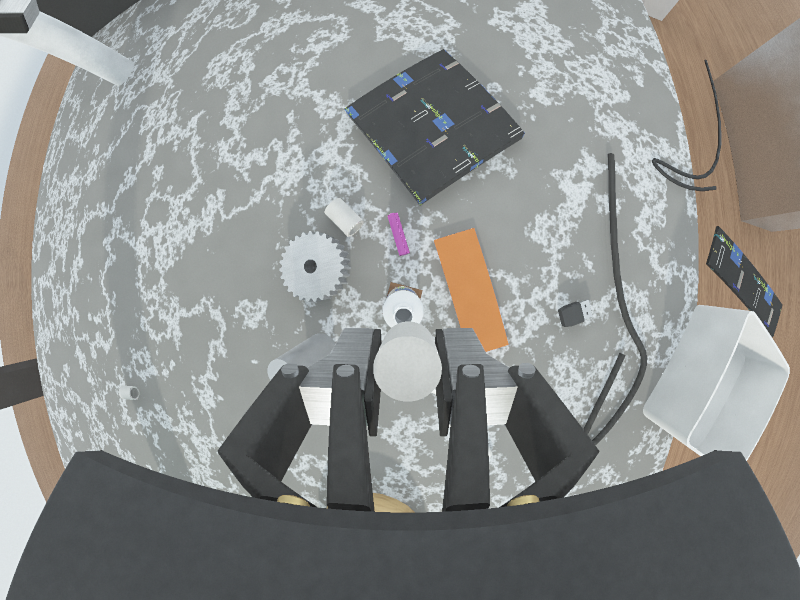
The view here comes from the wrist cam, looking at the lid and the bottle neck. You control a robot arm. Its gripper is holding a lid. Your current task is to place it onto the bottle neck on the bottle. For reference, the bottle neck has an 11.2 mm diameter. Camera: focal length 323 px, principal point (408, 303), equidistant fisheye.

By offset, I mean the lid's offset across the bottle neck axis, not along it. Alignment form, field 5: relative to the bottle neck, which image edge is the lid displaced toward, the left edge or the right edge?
Right edge
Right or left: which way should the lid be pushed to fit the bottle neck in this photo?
It should be pushed to the left.
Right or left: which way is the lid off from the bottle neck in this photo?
It's off to the right.
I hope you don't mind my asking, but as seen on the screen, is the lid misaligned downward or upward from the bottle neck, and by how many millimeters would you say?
Downward, 1 mm
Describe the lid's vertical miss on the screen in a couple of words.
Too far down
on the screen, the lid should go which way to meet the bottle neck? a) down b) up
b
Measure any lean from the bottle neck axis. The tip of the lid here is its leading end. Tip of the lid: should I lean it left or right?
Left.
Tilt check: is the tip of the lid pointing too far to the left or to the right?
right
